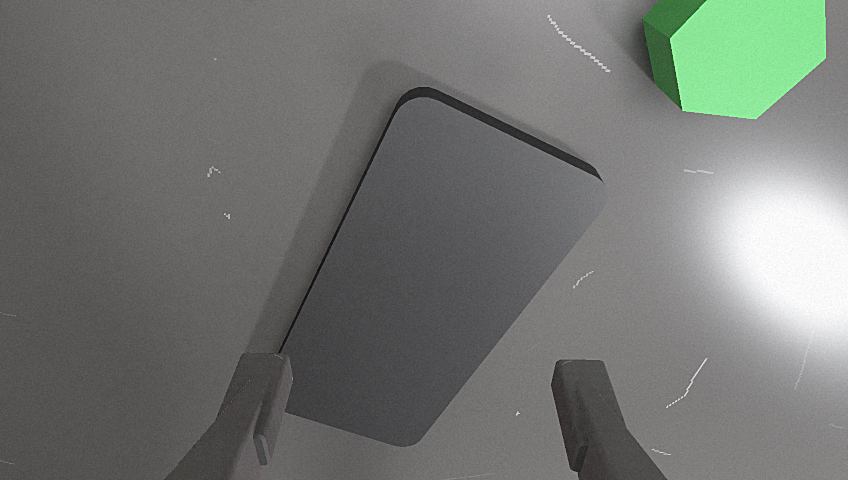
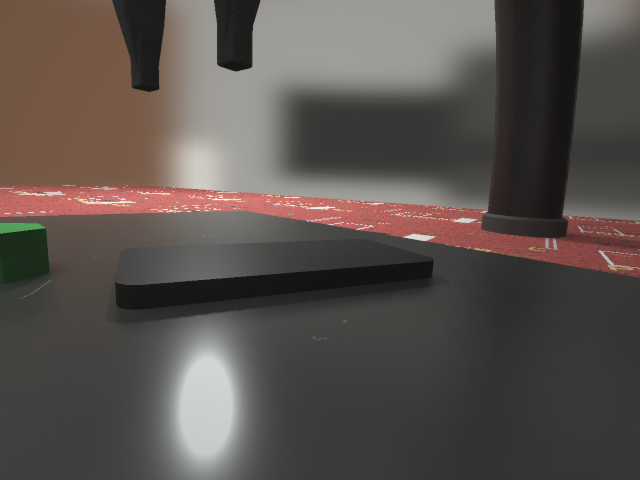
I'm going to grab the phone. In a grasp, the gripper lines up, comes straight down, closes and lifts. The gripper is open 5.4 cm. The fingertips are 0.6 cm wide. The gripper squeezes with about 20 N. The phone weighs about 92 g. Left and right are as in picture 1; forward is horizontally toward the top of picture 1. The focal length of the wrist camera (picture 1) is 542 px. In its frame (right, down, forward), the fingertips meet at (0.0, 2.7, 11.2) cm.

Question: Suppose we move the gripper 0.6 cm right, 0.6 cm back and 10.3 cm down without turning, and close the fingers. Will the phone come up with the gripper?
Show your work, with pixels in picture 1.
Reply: Open fingertips: (368, 167) and (515, 170)
Their height above the table: -1.4 cm
Way in: a finger hits the phone at (549, 213).
Answer: No.
